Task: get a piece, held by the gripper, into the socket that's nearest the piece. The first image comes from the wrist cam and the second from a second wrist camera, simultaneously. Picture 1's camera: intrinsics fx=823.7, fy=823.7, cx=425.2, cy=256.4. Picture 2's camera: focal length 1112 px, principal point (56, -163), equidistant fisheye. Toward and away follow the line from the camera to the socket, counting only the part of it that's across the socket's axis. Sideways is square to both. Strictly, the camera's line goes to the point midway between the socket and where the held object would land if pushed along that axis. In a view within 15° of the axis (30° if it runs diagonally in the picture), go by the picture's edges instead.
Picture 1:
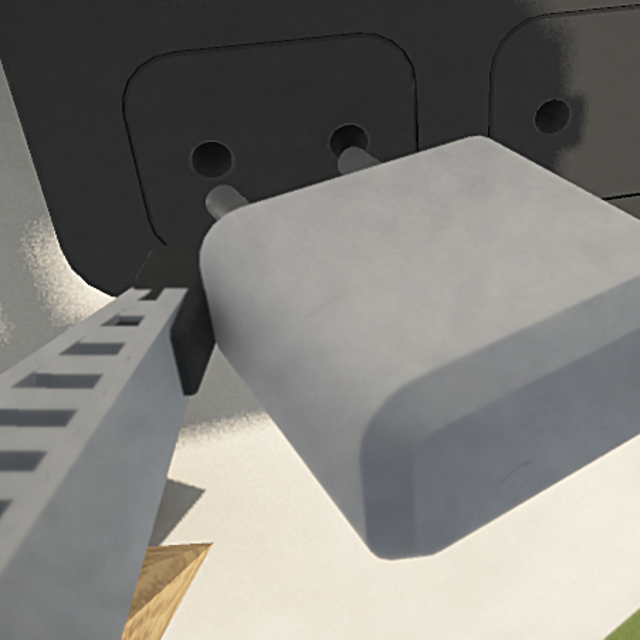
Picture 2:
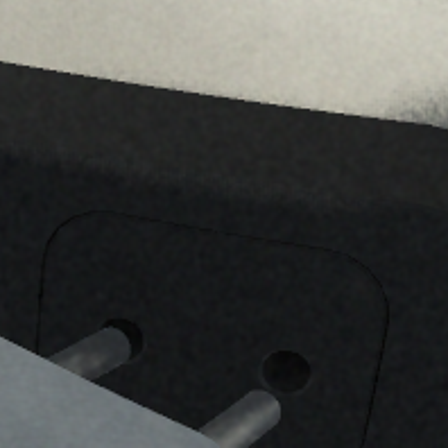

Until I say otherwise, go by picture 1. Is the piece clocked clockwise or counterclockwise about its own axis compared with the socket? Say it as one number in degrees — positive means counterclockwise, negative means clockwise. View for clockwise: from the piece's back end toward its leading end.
-1
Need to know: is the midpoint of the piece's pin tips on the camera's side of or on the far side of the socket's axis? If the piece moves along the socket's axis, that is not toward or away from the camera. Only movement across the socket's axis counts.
far side
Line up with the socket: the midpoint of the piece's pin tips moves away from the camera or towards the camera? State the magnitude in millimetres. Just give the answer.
towards, 1 mm
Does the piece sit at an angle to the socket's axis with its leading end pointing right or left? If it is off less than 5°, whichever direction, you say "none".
left
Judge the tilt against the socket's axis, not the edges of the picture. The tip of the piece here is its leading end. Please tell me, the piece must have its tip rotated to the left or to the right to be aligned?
To the right.
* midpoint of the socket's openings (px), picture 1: (281, 152)
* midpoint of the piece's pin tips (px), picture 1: (287, 179)
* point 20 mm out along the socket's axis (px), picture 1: (298, 224)
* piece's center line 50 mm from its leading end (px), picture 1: (532, 382)
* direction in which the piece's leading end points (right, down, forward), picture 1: [-0.56, -0.44, 0.70]
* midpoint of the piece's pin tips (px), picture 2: (188, 374)
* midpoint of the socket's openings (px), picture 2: (201, 357)
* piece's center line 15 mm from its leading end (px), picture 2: (98, 431)
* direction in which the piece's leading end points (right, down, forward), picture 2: [0.65, -0.01, 0.76]
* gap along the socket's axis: 6 mm
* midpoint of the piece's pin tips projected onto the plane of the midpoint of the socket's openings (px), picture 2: (202, 349)
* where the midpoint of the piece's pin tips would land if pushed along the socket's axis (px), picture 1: (283, 159)
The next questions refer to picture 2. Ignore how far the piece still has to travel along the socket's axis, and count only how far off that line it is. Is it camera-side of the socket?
Yes.
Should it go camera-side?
No.
